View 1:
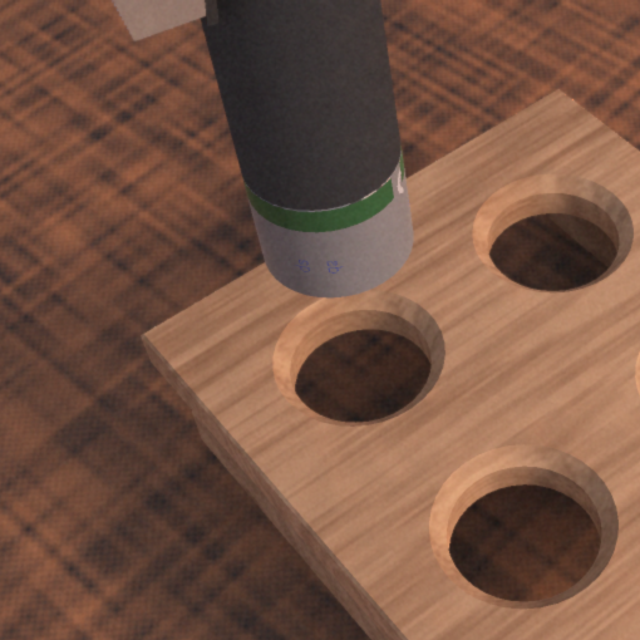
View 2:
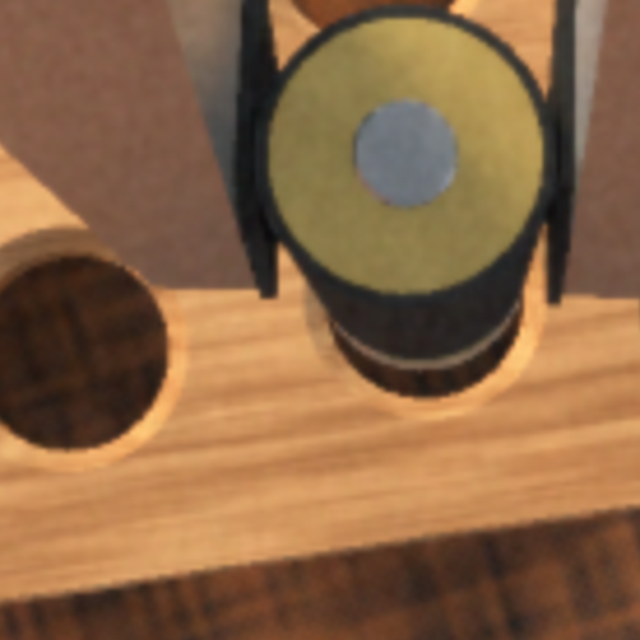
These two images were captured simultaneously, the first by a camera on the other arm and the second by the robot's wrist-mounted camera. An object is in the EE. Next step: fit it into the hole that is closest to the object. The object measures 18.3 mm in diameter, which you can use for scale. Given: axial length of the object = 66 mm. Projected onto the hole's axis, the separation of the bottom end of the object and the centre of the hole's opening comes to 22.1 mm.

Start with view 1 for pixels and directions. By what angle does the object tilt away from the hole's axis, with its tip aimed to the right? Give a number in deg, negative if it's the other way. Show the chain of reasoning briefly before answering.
Tip at (338, 244)
30 mm back along its center line: (298, 43)
If it were straight, that would be at (302, 49)
The difference has a component of 2.6 px to the left
At about 9.65 px/mm, that's 2.6 / 9.65 = 0.3 mm
Its rear end leans asin(0.3 / 30) = 1° that way, so its tip points to the right
Answer: 1
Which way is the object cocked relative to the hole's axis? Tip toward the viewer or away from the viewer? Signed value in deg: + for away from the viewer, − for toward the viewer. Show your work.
If it were straight, the object would be seen about 43° from end-on
It's seen about 45° from end-on
Its rear end leans 45 - 43 = 2° away from the viewer, so its tip points toward the viewer
Answer: -2
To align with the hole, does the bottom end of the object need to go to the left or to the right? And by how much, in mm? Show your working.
Tip at (338, 244), hole at (359, 355)
Gap along the axis ≈ 22.1 mm
Pushed straight in, it lands at (360, 355)
Its miss has a component of 0.9 px to the right
Scale that way ≈ 7.49 px/mm
Offset = 0.9 / 7.49 = 0.1 mm
Answer: left, 0.1 mm
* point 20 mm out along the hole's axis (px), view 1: (340, 255)
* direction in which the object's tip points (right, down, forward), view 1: [0.04, 0.63, 0.77]
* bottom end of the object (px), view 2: (421, 263)
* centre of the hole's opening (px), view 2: (424, 296)
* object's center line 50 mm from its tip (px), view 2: (410, 188)
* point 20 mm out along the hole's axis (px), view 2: (422, 268)
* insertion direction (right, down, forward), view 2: [-0.03, 0.05, 1.00]
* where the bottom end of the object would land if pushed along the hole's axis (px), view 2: (423, 295)
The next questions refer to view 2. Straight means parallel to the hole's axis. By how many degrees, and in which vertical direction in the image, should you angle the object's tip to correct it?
2° down
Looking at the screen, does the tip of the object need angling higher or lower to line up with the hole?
Lower
